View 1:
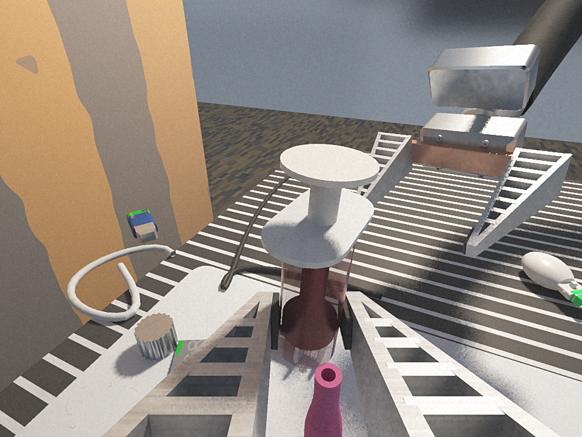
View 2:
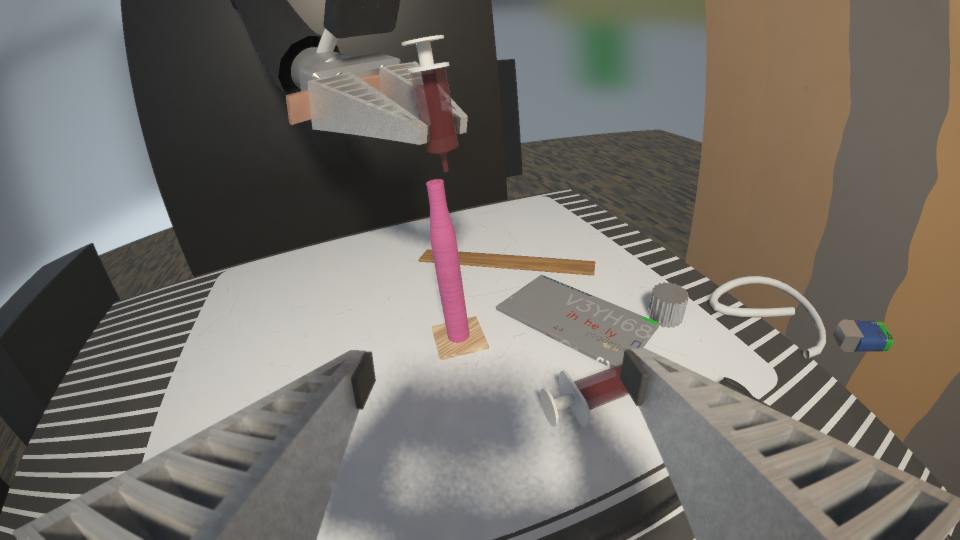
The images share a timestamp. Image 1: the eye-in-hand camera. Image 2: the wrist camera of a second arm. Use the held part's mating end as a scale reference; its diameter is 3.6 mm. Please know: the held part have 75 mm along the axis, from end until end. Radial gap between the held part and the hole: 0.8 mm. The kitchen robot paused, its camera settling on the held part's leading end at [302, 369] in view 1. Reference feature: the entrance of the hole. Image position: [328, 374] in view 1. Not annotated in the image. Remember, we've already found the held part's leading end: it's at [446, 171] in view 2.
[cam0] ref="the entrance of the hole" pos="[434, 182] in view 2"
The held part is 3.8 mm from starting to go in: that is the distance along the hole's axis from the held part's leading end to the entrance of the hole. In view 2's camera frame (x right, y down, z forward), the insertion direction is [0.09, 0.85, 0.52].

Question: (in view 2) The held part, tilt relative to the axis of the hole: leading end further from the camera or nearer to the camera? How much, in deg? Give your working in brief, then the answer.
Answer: If it were straight, the held part would be seen about 74° from end-on
It's seen about 72° from end-on
Its top leans 74 - 72 = 2° nearer to the camera, so its leading end points further from the camera
=> 2° further
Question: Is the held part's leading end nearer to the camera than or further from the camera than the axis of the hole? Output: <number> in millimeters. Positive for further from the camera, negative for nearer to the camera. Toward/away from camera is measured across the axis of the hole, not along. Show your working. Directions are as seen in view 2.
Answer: View 2: leading end at [446, 171], hole at [434, 182]
View 1: leading end at [302, 369], hole at [328, 374]
Let g be the gap along the axis, d the offset away from view 2's camera, and s the offset to the right in view 2
s ≈ 7.1 mm
In view 2 it looks 5.3 mm out along the axis: 0.96 g + 0.29 d - 0.01 s = 5.3
In view 1 it looks 0.3 mm out along the axis: 0.56 g - 0.76 d + 0.34 s = 0.3
Solving: g = 3.9 mm, d = 5.6 mm
=> 5.6
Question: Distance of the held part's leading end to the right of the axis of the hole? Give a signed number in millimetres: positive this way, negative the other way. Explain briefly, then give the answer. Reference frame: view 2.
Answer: Leading end at [446, 171], hole at [434, 182]
Gap along the axis ≈ 3.8 mm
Pushed straight in, it lands at [447, 177]
Its miss has a component of 12.7 px to the right
Scale that way ≈ 1.78 px/mm
Offset = 12.7 / 1.78 = 7.1 mm
=> 7.1
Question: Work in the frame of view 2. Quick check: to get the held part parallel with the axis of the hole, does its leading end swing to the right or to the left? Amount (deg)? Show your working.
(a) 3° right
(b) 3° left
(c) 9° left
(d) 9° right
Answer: Leading end at [446, 171]
50 mm back along its center line: [430, 84]
If it were straight, that would be at [435, 83]
The difference has a component of 4.9 px to the left
At about 1.9 px/mm, that's 4.9 / 1.9 = 2.6 mm
Its top leans asin(2.6 / 50) = 3° that way, so its leading end points to the right
=> b
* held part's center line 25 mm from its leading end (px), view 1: [309, 318]
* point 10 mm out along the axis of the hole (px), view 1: [330, 356]
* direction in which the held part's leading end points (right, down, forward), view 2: [0.14, 0.83, 0.55]
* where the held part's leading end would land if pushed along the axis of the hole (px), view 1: [302, 376]
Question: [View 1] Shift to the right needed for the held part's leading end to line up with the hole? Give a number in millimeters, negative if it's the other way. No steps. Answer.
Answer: 8.9
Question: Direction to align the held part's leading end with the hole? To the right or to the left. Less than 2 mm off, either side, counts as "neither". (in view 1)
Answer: right
